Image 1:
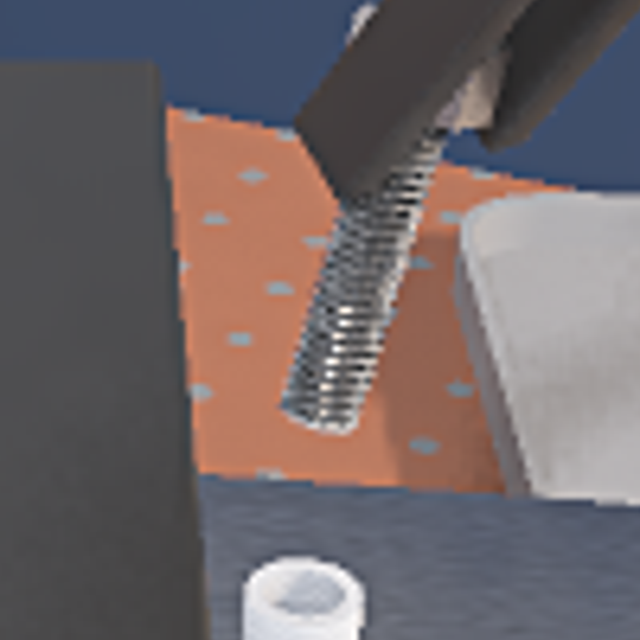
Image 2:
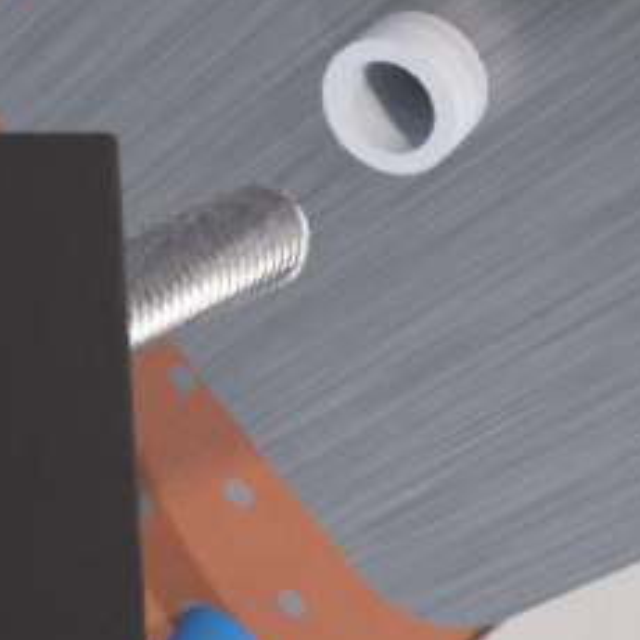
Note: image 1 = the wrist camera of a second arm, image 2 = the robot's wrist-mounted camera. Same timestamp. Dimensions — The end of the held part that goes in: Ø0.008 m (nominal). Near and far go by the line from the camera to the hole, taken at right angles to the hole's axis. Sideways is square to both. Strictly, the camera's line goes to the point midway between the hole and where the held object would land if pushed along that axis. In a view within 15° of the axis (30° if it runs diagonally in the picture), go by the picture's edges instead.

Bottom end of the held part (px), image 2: (263, 234)
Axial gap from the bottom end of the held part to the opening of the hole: 21.0 mm
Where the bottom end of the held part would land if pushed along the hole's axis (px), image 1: (301, 596)
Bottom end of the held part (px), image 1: (317, 417)
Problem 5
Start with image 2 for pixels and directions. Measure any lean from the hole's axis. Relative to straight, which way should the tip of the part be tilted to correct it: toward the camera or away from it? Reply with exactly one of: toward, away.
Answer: toward
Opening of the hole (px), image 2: (388, 107)
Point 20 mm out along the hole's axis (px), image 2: (266, 219)
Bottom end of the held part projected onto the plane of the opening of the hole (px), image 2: (391, 116)
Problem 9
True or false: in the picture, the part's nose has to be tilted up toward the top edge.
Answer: True
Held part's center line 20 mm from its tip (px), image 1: (377, 221)
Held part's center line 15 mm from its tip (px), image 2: (159, 277)
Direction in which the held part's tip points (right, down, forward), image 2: [0.56, -0.20, 0.81]
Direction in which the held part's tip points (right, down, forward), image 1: [-0.24, 0.87, 0.43]
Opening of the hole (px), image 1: (304, 592)
